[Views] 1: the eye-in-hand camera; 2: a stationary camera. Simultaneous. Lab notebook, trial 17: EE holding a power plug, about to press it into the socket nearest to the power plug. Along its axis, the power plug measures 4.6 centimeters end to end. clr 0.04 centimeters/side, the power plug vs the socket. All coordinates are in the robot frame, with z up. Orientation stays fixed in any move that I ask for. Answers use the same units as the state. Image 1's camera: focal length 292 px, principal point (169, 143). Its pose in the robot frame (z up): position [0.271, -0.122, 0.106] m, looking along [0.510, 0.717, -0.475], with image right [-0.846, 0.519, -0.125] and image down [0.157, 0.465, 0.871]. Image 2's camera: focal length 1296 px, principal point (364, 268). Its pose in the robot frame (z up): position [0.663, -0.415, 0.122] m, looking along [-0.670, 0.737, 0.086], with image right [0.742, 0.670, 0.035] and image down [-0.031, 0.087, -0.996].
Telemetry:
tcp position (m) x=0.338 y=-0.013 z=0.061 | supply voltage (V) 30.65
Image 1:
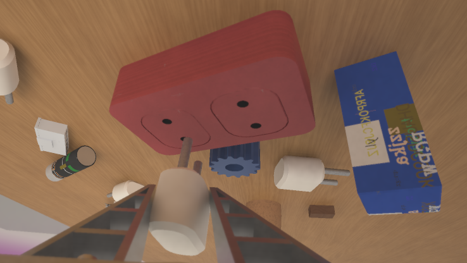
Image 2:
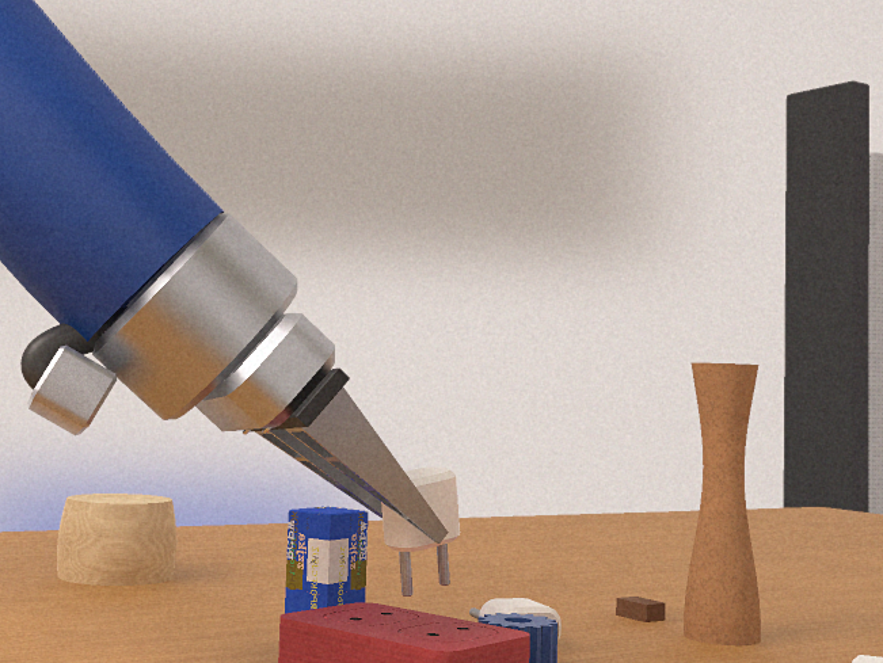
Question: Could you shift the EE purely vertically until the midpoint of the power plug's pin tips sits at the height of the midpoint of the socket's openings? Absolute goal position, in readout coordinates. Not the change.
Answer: x=0.338 y=-0.013 z=0.047
